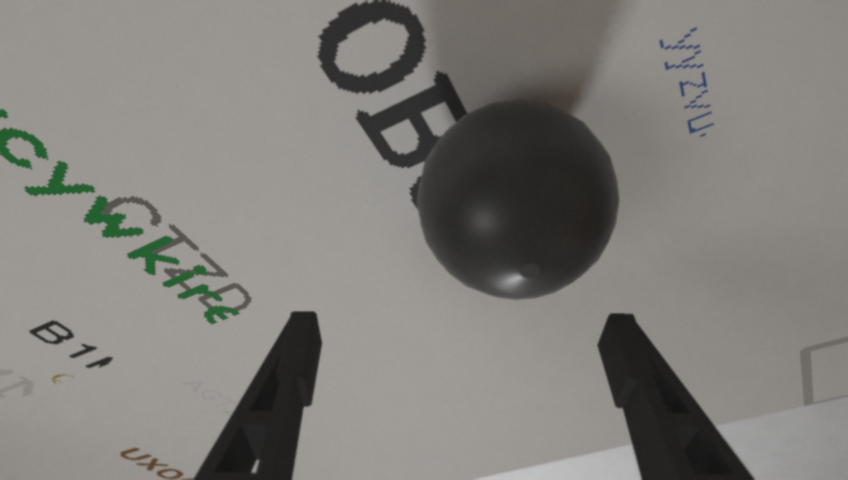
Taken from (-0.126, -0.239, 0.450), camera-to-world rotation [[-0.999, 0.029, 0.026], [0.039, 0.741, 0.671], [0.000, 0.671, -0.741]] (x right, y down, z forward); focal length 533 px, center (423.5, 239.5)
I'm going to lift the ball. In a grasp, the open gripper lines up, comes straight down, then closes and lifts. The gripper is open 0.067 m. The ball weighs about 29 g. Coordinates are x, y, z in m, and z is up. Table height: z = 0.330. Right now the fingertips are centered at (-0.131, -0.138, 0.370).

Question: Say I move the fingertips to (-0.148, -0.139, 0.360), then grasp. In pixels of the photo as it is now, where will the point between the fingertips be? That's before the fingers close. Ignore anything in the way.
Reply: (529, 293)

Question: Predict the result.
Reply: A finger catches its edge, and pushes it aside.

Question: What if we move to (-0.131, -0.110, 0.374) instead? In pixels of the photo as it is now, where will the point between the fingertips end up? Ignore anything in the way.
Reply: (461, 405)

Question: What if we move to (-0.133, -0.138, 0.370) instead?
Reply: (472, 328)

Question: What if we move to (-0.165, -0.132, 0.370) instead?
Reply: (602, 340)

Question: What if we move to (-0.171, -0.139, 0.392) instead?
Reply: (665, 408)
